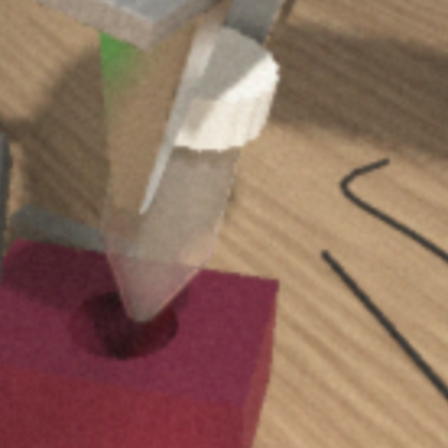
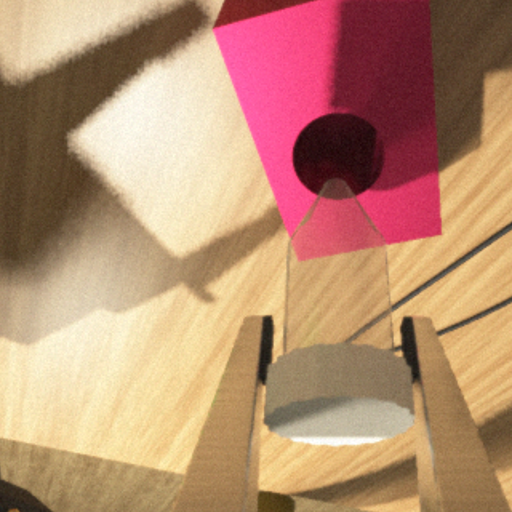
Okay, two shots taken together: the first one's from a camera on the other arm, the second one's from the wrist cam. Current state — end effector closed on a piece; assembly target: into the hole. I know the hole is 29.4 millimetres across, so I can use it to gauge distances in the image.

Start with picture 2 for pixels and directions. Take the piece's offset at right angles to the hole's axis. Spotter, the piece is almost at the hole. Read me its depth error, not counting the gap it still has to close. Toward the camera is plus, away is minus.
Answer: -5.4 mm
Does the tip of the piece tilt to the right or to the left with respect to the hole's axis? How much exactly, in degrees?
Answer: 1° right
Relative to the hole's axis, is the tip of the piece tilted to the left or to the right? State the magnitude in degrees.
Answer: 1° right
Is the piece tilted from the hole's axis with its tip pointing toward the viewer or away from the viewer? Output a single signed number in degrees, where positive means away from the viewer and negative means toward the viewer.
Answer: -11
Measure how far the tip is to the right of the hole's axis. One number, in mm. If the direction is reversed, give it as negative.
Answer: -1.2
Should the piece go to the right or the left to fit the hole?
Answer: It should go to the right.
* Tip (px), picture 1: (140, 311)
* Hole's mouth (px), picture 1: (123, 323)
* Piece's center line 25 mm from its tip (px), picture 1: (157, 239)
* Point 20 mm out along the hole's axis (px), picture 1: (123, 262)
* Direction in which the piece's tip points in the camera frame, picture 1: [-0.22, 0.78, 0.58]
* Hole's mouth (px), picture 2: (338, 159)
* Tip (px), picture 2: (335, 187)
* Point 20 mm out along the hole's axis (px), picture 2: (340, 196)
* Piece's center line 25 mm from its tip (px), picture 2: (336, 249)
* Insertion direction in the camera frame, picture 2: [-0.02, -0.78, 0.63]
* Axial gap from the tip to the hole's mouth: 6.7 mm
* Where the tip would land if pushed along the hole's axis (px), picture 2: (335, 175)
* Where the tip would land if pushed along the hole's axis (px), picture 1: (140, 331)
